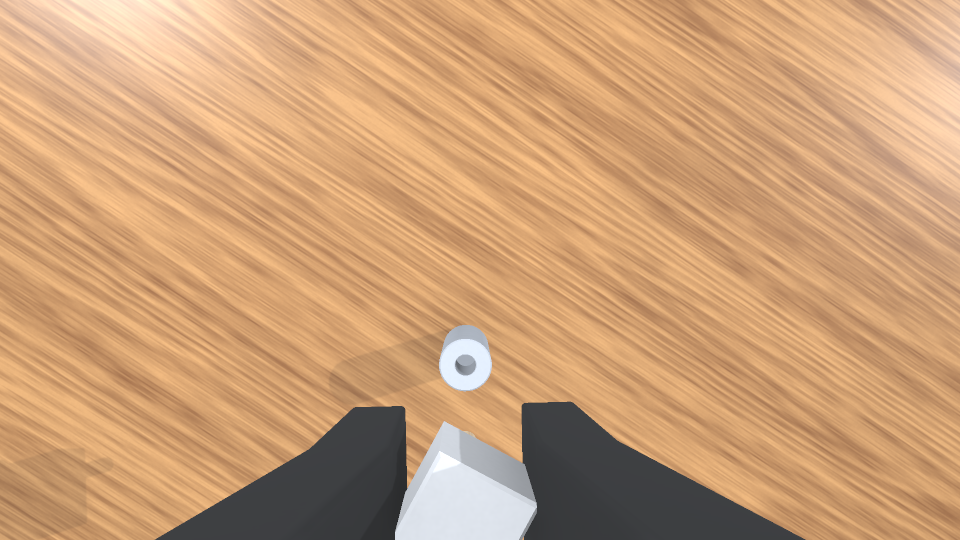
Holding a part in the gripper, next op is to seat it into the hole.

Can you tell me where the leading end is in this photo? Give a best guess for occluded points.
(464, 443)
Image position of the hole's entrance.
(465, 365)
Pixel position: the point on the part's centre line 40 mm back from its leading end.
(462, 526)
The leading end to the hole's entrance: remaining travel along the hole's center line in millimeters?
Can't tell exactly from nearly end-on: about 62 to 82 mm. A look from the side would help.
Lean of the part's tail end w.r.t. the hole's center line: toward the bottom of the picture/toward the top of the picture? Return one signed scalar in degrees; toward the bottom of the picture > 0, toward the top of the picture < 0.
-1
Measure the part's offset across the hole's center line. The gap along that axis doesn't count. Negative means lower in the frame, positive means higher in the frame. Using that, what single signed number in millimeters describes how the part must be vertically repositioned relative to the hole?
+2.4 mm
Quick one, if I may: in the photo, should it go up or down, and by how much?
Up, 2.4 mm
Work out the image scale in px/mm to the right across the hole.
3.6
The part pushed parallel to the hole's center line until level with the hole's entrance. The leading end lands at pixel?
(466, 373)
